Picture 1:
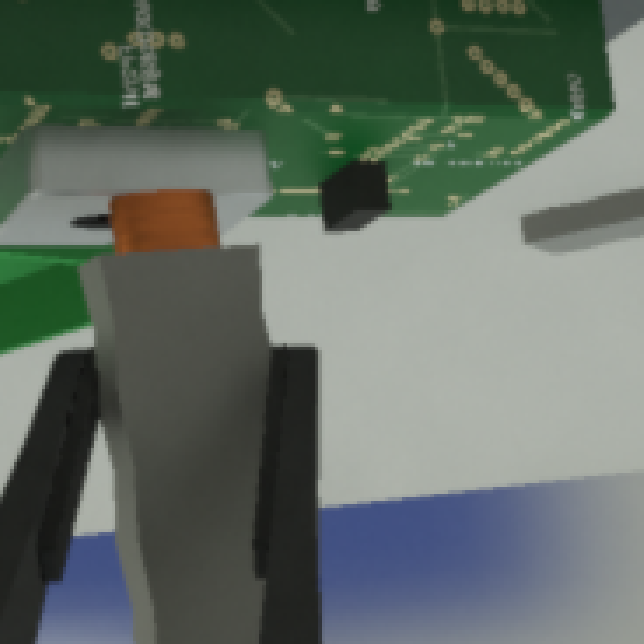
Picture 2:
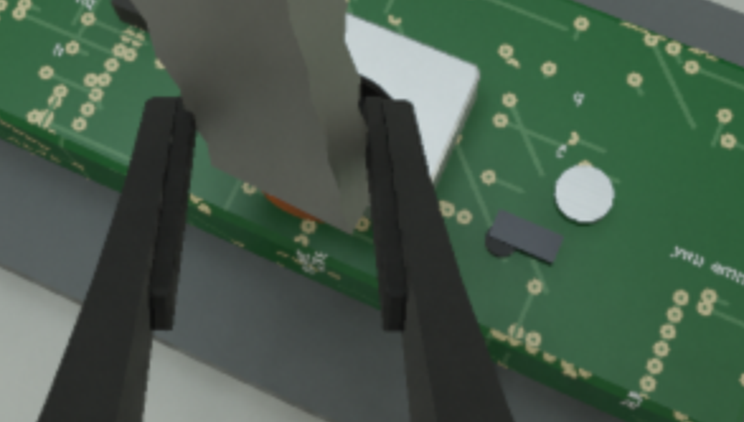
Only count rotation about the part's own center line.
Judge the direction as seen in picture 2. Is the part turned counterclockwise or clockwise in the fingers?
Clockwise

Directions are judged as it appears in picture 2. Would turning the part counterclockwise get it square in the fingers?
Yes

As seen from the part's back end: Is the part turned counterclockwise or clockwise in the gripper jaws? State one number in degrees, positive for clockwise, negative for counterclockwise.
+29

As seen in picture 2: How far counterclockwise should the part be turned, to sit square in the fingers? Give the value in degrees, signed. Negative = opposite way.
+29
